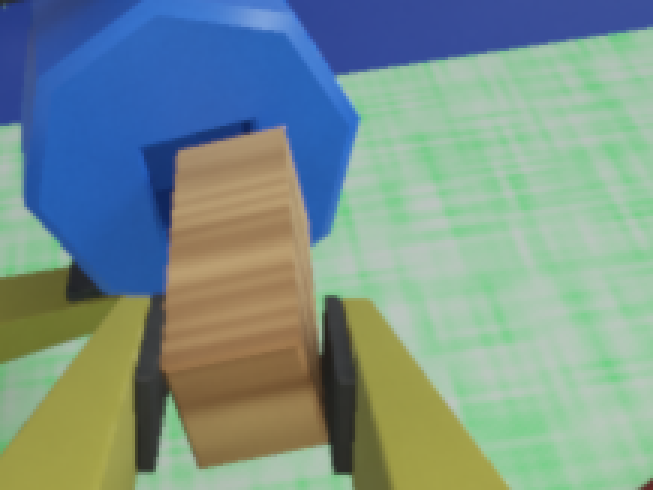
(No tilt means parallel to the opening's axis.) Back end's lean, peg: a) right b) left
b

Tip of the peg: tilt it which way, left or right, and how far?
9.5° to the left

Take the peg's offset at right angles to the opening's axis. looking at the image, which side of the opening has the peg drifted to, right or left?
right

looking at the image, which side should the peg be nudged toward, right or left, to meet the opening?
left

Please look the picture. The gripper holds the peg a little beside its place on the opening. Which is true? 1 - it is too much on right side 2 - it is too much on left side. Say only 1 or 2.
1

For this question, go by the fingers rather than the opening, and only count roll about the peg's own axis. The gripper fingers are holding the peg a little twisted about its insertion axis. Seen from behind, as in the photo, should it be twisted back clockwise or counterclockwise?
Clockwise

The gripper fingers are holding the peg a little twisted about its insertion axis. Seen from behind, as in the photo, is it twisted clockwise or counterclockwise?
Counterclockwise

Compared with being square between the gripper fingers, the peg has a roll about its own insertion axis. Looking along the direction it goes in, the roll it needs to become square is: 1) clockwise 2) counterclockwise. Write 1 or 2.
1

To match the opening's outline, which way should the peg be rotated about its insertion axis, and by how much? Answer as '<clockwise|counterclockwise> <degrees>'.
clockwise 3.2

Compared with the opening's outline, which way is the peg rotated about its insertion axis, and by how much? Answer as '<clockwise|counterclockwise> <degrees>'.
counterclockwise 3.2
